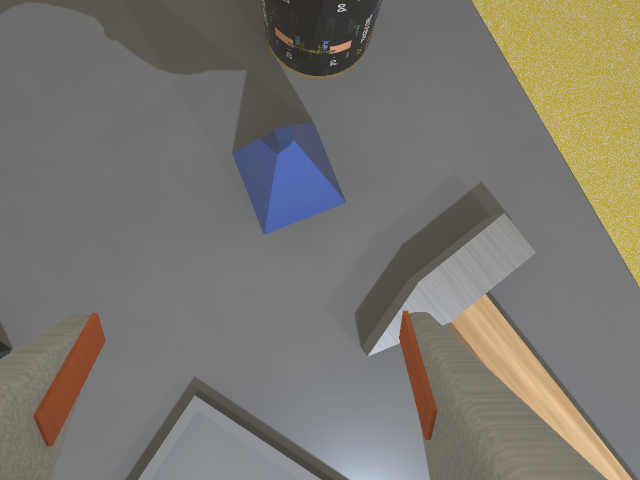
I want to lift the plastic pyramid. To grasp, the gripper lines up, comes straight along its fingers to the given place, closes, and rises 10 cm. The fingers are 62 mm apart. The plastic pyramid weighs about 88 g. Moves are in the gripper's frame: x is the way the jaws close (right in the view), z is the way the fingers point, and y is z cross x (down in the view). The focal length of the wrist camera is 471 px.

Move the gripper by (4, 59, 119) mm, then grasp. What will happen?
The fingers miss it, and close on air.

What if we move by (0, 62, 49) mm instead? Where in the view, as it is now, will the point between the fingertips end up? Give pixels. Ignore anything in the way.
(273, 362)

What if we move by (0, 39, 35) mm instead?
(269, 345)

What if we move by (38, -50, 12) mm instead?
(457, 64)
